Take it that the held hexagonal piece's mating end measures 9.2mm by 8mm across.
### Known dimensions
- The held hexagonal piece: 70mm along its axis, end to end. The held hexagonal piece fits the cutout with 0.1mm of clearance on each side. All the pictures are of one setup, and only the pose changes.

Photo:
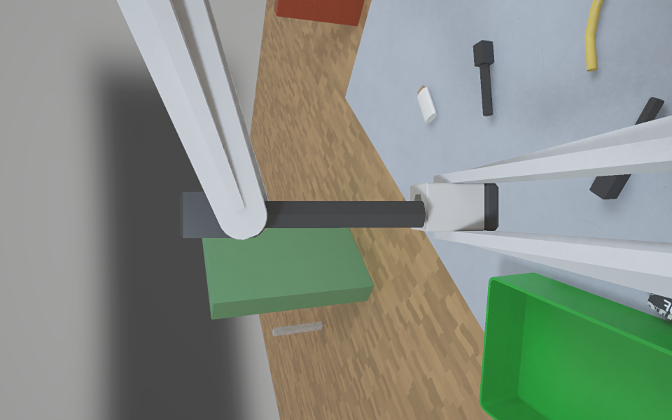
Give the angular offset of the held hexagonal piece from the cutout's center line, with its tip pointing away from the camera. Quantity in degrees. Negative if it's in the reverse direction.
-5
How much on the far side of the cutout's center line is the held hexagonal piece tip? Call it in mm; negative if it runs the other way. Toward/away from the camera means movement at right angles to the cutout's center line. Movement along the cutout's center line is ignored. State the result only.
-9.2
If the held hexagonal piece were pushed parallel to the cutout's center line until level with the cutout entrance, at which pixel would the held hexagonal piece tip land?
[428, 214]
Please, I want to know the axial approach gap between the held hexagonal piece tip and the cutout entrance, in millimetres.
1.9

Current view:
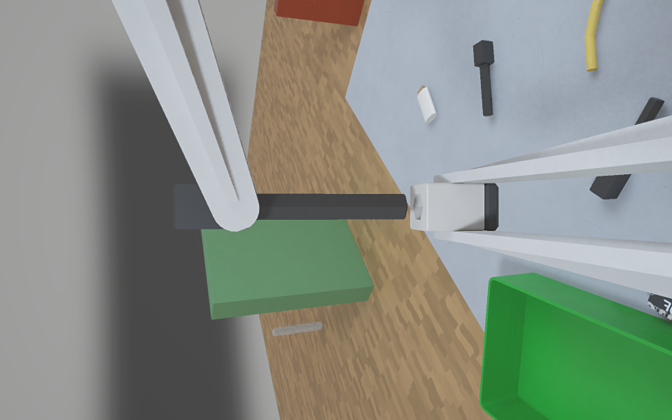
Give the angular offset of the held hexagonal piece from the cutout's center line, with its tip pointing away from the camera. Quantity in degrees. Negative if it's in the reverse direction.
0
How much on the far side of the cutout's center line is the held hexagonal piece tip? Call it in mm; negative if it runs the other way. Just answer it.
0.0
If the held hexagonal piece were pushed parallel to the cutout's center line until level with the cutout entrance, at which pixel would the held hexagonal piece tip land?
[417, 206]
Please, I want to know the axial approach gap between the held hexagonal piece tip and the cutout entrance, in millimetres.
4.6

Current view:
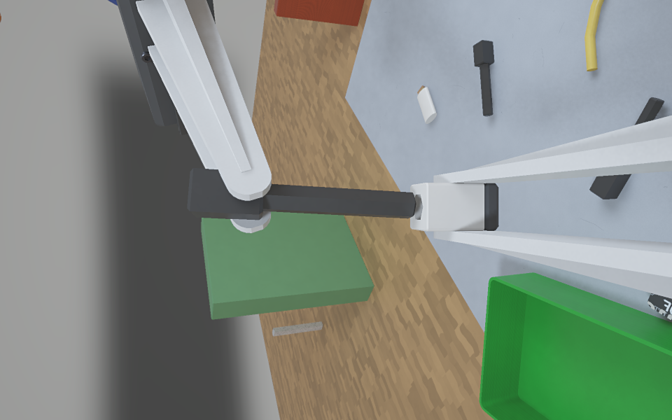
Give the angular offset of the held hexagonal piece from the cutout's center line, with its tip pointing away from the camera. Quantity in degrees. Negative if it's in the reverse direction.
0
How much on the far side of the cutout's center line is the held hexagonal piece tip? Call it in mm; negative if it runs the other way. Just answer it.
2.8
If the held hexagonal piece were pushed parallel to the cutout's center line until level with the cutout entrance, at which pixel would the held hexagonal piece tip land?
[415, 205]
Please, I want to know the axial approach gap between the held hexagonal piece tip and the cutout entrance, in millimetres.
1.0

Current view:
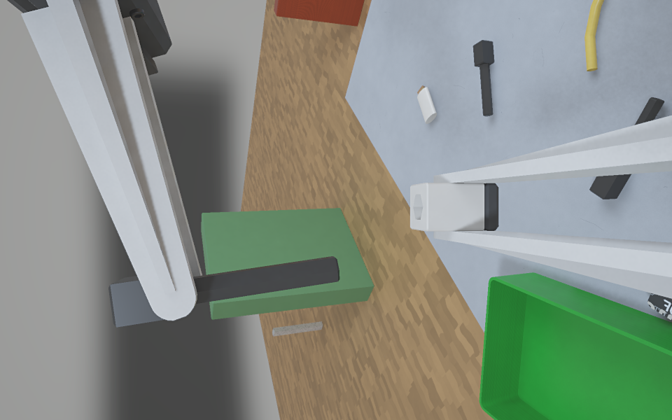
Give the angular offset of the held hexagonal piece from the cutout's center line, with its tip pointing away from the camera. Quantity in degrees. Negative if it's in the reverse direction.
-1
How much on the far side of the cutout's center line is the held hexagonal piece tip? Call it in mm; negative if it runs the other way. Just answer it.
9.6
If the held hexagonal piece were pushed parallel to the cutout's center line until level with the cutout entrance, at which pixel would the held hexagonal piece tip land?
[409, 266]
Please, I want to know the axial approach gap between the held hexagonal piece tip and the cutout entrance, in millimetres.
24.9

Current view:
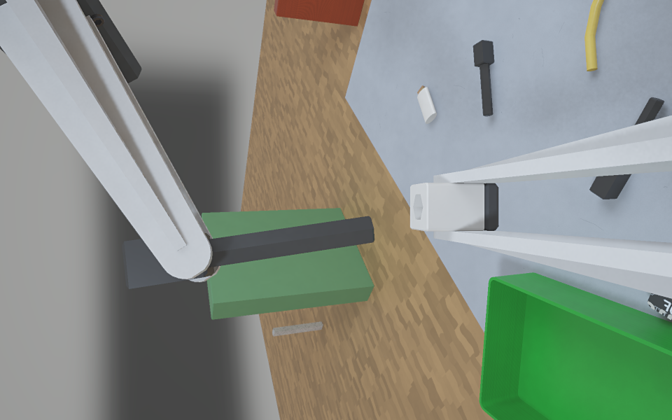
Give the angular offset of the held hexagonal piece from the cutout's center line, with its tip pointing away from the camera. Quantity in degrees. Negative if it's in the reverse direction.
-2
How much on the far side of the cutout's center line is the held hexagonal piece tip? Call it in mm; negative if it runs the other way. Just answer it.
-6.7
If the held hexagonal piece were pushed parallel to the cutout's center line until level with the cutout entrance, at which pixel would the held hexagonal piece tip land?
[425, 228]
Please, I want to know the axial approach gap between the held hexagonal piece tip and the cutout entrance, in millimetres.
16.9

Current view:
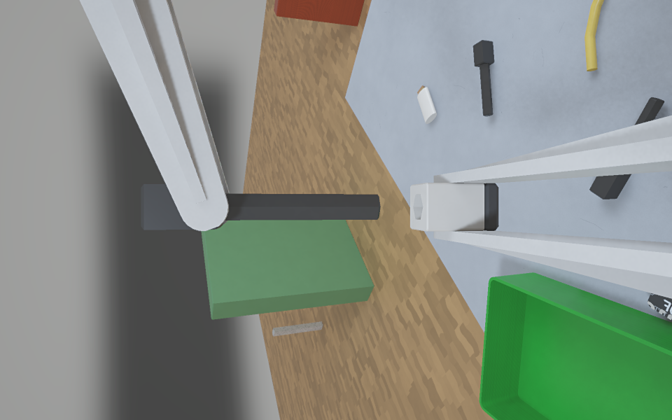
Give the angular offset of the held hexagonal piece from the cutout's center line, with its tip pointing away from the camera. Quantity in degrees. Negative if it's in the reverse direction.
0
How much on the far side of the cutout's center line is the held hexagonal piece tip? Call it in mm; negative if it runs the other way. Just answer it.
0.0
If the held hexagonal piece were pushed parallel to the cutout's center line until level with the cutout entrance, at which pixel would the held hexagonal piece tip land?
[417, 206]
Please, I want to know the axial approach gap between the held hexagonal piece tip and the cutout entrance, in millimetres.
13.3

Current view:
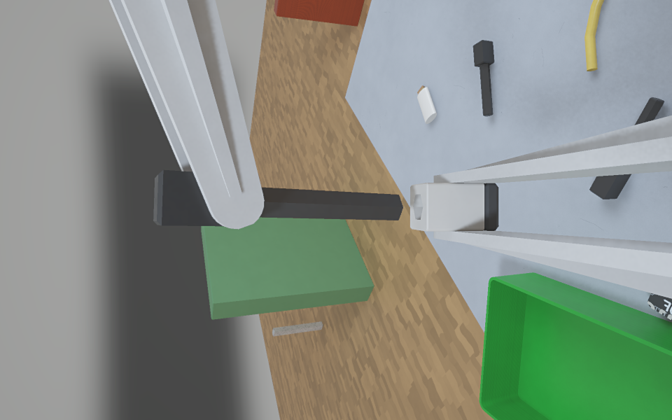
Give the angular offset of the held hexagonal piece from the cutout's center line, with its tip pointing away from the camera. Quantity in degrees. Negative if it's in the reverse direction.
18
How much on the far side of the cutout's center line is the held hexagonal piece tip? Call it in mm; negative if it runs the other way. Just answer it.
-3.1
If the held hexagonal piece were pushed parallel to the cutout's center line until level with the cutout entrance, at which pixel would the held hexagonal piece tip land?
[421, 207]
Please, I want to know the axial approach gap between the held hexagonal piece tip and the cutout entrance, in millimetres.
8.1

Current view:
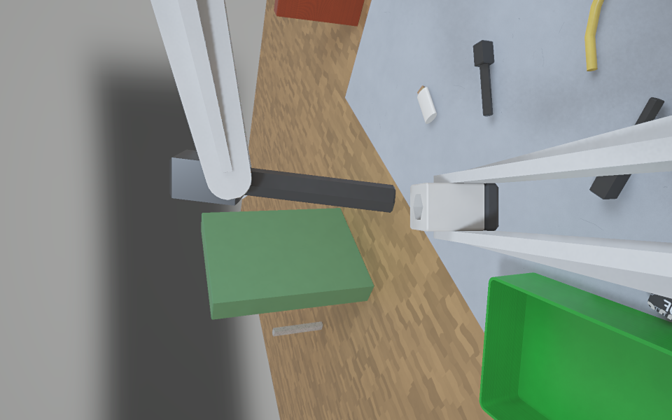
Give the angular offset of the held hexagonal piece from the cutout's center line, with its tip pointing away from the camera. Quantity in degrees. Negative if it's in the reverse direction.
-8
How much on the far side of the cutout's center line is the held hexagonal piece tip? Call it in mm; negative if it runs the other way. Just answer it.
0.1
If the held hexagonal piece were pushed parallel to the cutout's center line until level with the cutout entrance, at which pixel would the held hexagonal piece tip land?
[417, 199]
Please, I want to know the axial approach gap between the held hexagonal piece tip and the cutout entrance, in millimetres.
8.0
